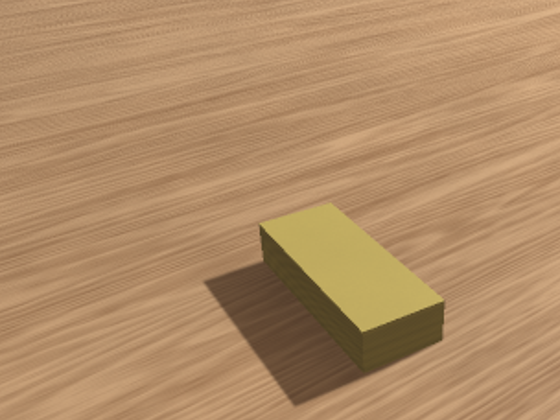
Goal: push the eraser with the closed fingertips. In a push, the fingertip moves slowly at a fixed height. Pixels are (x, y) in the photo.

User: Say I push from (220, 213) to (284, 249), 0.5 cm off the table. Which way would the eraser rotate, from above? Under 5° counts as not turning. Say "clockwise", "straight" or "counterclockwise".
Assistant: straight
